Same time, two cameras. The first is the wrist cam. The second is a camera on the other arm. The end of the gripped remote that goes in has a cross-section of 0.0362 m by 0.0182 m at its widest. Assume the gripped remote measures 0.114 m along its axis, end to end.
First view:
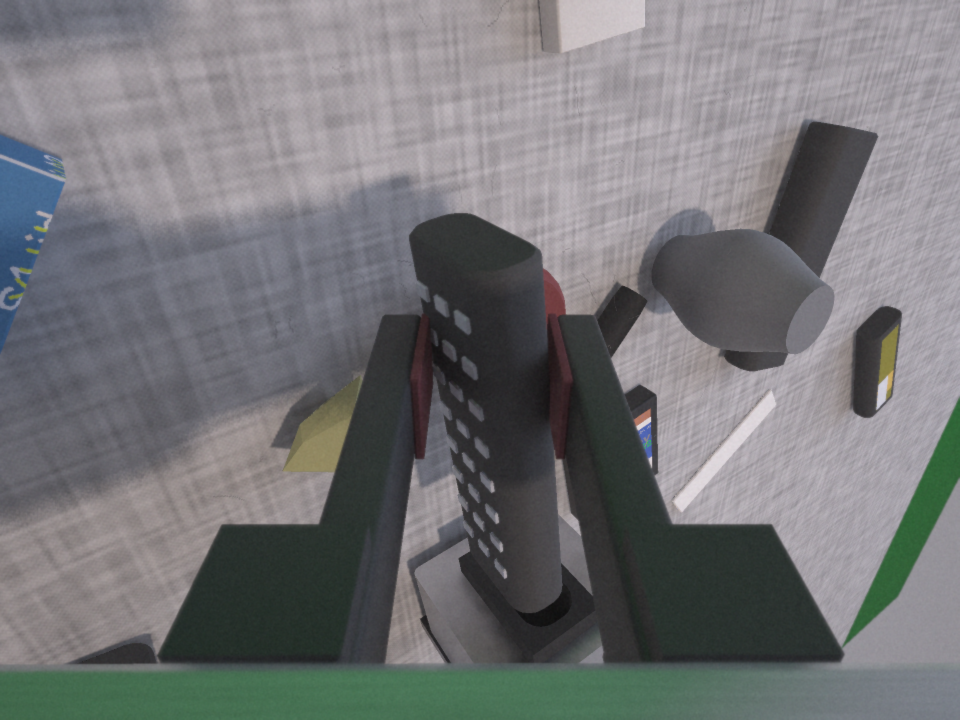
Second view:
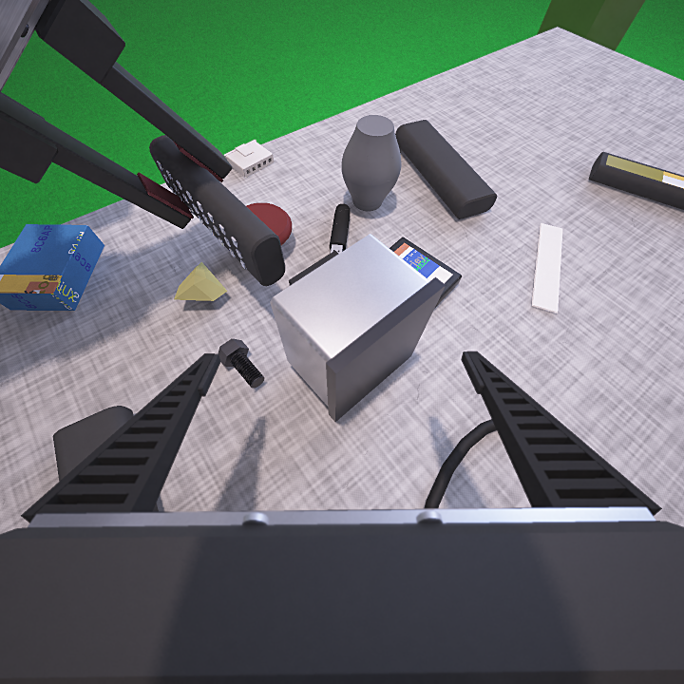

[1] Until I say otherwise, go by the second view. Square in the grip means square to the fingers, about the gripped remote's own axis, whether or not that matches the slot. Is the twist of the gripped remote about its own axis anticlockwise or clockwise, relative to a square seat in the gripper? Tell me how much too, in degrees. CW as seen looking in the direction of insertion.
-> anticlockwise, 32 deg
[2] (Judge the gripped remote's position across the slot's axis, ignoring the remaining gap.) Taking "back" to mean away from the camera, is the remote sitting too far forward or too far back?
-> too far forward
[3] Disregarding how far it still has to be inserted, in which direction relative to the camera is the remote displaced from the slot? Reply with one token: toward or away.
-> toward
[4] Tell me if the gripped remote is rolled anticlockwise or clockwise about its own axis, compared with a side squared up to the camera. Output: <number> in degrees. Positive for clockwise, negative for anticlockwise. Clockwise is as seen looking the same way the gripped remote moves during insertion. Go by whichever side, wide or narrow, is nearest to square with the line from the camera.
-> -20
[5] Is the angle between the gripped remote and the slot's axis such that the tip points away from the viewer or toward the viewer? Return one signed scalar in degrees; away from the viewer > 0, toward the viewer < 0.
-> 0
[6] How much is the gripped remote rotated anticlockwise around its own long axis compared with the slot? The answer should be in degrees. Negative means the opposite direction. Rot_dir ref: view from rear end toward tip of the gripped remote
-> -1
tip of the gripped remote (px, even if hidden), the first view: (514, 566)
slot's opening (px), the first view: (526, 580)
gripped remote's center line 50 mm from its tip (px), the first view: (499, 454)
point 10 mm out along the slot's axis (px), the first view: (524, 563)
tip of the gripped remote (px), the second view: (270, 263)
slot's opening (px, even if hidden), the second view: (314, 293)
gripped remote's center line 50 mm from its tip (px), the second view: (222, 214)
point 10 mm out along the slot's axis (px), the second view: (303, 282)
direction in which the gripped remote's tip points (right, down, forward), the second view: [0.66, 0.67, -0.34]
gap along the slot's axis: 26.3 mm
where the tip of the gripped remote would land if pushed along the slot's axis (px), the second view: (300, 292)
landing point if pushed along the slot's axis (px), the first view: (520, 613)
